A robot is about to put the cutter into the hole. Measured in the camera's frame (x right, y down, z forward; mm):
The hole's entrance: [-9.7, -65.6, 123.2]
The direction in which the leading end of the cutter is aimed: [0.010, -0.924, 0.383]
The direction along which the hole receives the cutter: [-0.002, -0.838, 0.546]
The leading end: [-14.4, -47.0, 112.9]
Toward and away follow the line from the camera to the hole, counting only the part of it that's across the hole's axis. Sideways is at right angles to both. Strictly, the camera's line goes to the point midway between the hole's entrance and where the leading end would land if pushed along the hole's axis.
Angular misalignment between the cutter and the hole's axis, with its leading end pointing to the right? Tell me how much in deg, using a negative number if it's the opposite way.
-1.1

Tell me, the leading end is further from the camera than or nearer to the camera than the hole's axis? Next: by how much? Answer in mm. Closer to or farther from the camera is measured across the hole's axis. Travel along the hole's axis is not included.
Further, 2.3 mm

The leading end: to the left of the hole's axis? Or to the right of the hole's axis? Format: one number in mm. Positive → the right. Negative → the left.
-4.4

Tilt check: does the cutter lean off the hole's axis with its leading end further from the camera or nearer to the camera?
Nearer
